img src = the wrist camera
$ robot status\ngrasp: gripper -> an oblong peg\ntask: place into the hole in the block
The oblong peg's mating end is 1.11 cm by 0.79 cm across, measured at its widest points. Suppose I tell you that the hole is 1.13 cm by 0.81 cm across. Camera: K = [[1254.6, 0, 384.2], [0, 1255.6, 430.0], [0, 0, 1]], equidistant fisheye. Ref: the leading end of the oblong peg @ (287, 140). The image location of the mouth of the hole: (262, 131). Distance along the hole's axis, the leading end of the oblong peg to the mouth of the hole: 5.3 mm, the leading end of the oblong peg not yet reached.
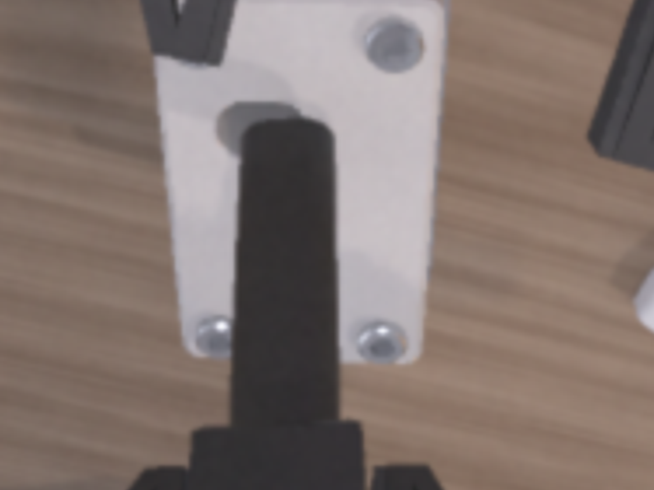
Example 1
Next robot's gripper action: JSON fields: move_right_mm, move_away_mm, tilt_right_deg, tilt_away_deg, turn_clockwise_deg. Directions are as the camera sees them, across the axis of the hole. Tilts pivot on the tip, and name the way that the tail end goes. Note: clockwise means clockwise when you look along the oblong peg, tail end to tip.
{"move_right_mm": -3.1, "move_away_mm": 2.8, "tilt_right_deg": -5, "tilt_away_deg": -11, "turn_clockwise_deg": 4}
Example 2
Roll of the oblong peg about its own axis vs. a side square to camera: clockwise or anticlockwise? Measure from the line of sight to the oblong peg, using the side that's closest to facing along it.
anticlockwise
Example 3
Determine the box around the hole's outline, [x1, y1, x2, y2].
[215, 103, 308, 159]
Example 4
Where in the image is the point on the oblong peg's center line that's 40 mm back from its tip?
(284, 444)
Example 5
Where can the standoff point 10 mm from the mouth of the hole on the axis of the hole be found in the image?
(254, 180)
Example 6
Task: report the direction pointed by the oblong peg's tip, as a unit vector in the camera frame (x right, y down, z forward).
[-0.04, -0.86, 0.51]
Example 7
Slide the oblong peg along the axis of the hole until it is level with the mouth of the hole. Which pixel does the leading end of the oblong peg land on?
(291, 115)
